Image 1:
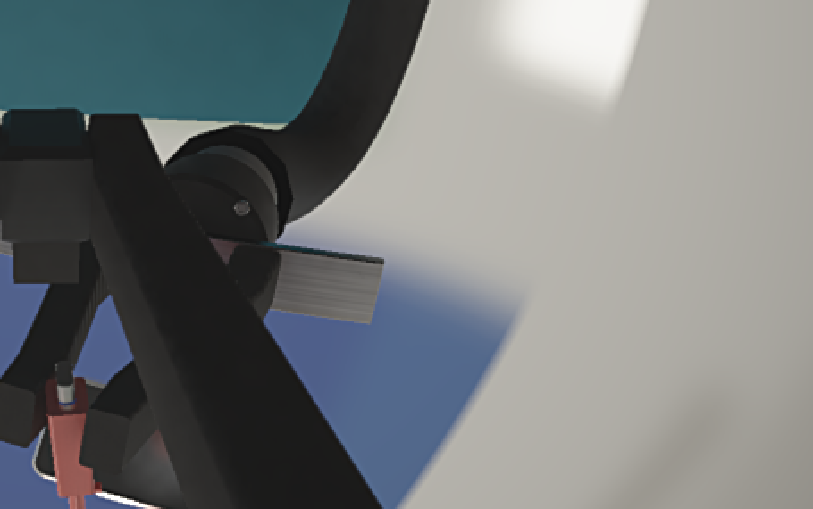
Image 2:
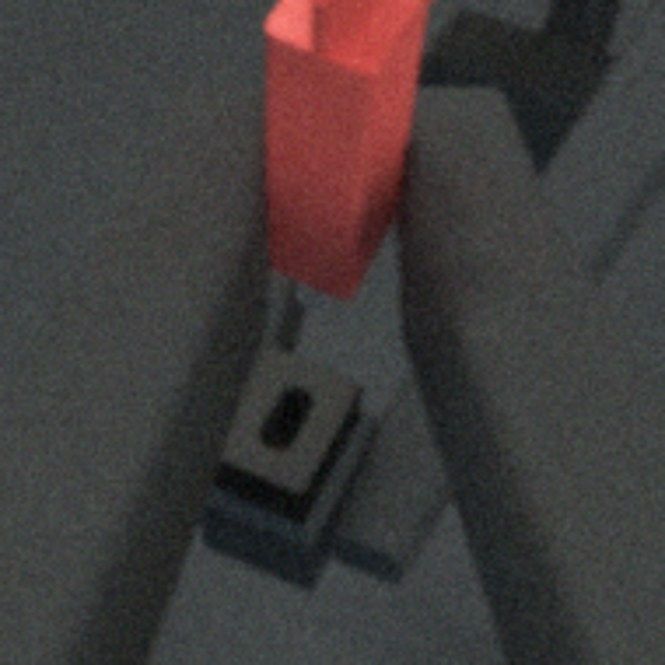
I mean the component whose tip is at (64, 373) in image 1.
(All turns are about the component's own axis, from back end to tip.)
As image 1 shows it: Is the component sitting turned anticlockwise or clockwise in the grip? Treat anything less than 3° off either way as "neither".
anticlockwise
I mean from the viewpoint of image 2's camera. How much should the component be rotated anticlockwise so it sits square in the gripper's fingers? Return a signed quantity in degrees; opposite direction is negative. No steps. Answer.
+26
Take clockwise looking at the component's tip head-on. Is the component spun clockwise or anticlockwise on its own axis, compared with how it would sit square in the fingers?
anticlockwise
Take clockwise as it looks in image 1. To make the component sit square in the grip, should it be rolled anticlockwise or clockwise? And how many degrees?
clockwise, 26°
